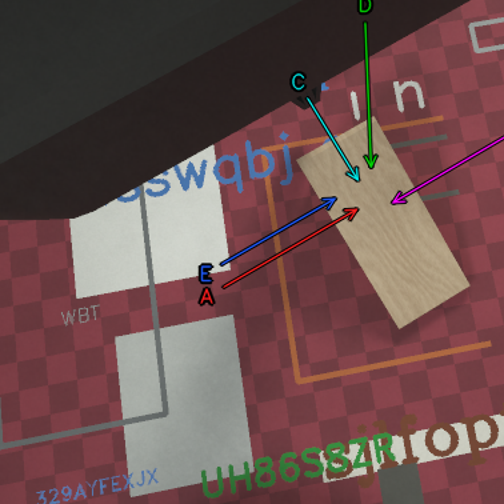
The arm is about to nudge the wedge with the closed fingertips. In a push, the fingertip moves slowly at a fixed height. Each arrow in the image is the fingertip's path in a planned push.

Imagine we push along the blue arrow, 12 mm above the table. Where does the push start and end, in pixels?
From (221, 264) to (334, 198)

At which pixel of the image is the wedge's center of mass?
(375, 208)

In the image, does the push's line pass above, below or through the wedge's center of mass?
Above it

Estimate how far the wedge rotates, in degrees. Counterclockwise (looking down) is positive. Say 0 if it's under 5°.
-12
